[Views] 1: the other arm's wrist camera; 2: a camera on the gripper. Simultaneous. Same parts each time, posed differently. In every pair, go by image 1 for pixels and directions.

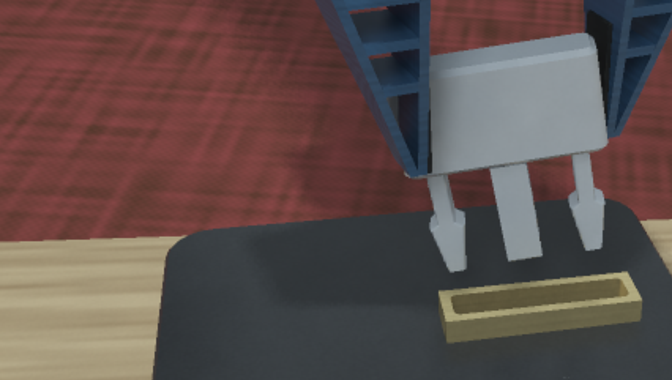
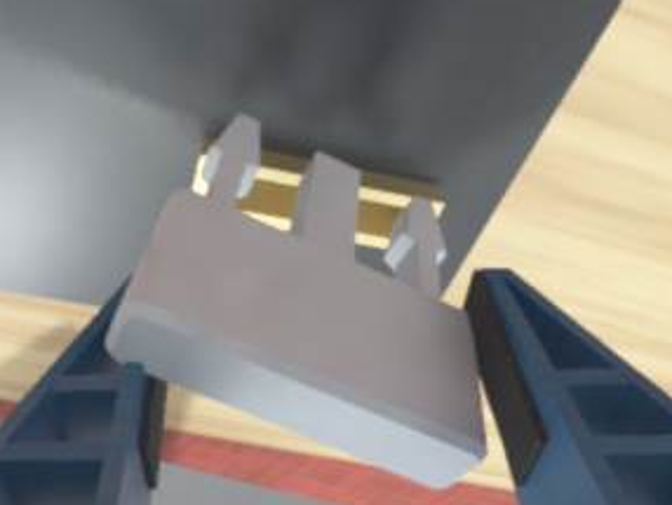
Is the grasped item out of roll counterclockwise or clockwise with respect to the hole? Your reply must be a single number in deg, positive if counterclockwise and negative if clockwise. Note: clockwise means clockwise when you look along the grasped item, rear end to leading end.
-9

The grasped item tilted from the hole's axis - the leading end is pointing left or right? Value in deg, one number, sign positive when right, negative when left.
10

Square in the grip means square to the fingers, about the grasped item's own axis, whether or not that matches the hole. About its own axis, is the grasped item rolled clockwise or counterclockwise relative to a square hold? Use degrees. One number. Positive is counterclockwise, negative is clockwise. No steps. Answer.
-23
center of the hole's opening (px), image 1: (540, 295)

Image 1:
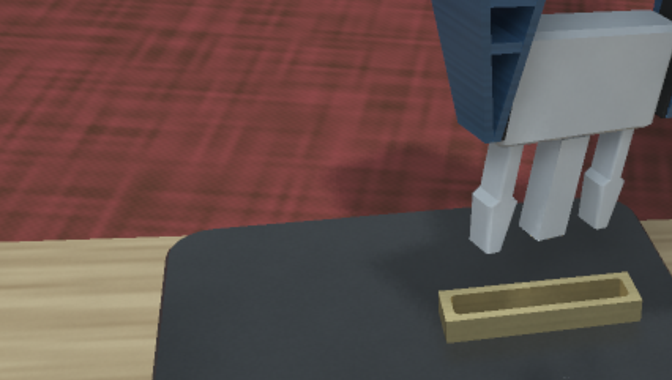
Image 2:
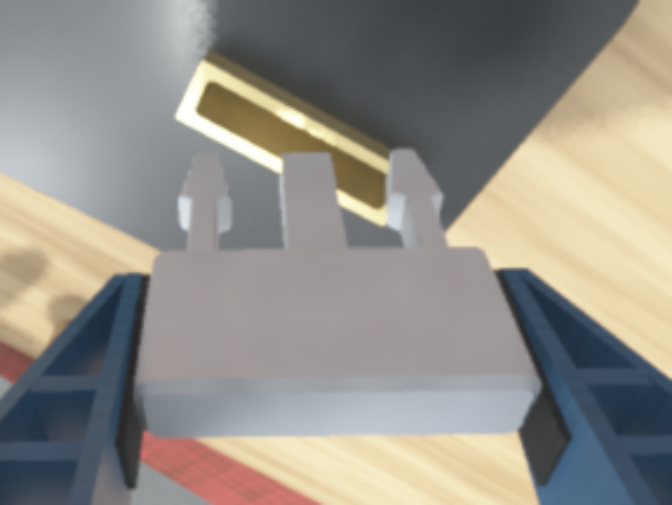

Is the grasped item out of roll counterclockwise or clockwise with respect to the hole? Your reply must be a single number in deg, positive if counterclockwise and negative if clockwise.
27

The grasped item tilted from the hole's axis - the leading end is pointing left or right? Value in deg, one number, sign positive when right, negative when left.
-11

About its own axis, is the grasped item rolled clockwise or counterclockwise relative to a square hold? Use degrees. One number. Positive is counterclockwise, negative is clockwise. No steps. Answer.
0
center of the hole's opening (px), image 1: (540, 295)

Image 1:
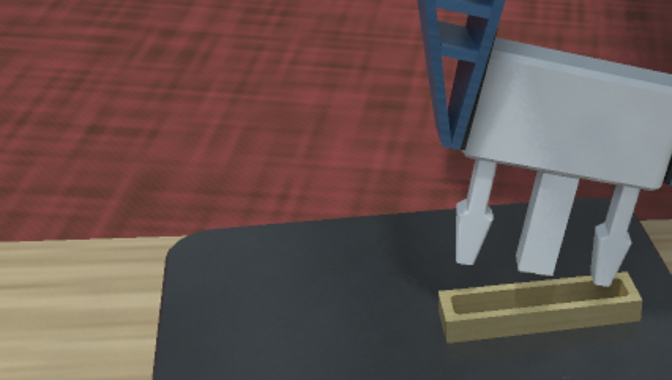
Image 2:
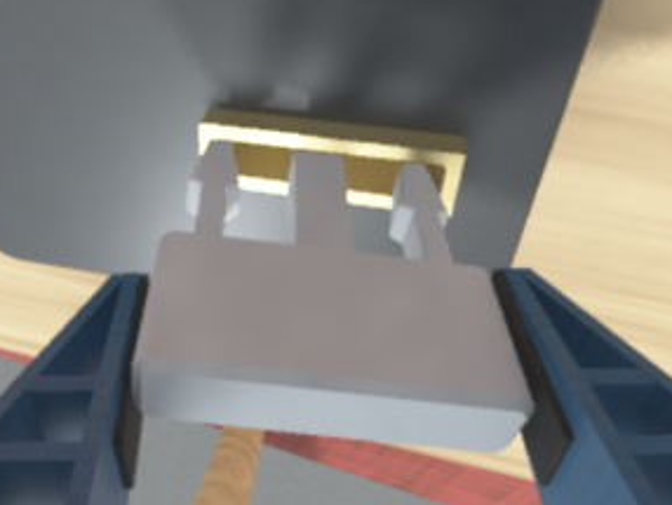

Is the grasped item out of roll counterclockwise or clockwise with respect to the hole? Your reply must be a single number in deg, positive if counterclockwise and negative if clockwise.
-8

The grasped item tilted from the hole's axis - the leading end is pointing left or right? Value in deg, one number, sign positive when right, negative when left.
-12

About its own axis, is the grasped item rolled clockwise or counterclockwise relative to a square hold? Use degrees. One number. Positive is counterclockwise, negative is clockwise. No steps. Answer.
-8
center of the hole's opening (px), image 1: (540, 295)
